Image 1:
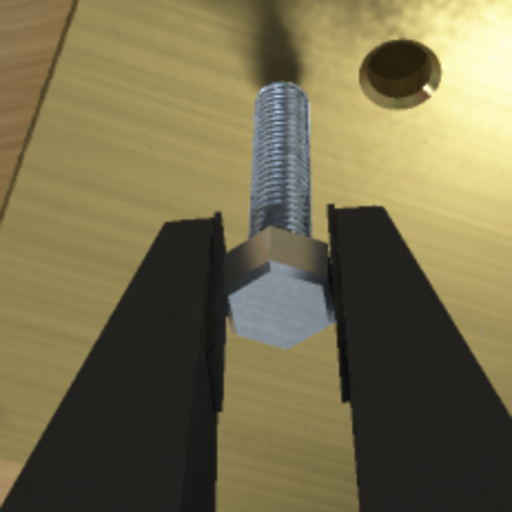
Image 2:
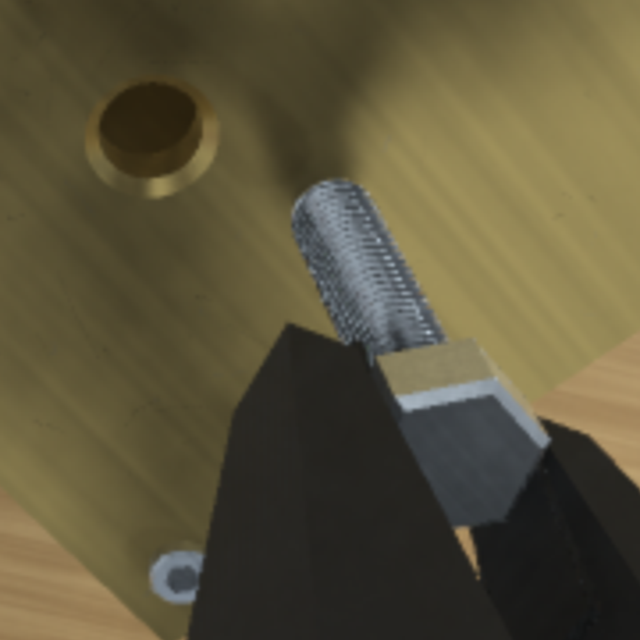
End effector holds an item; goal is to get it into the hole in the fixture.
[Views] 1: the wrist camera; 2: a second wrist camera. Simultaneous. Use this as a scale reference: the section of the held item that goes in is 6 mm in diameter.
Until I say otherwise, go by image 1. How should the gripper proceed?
Swing the item's rear end 2° nearer to the camera, pivoting on its tip. Shift the item 13.1 mm to the right. Then guide it straight in.
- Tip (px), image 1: [282, 102]
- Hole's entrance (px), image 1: [400, 75]
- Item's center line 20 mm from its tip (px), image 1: [280, 223]
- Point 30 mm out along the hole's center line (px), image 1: [432, 250]
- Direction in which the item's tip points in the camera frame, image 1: [-0.01, -0.55, 0.84]
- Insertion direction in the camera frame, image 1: [-0.03, -0.51, 0.86]
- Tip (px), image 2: [332, 216]
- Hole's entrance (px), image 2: [151, 137]
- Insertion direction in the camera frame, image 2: [-0.01, -0.49, 0.87]
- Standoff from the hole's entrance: 3.0 mm
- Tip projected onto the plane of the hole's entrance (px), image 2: [325, 197]
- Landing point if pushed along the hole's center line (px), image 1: [281, 88]
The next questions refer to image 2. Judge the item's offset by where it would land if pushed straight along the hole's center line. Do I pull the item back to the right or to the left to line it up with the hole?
left
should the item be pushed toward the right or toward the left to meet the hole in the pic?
toward the left
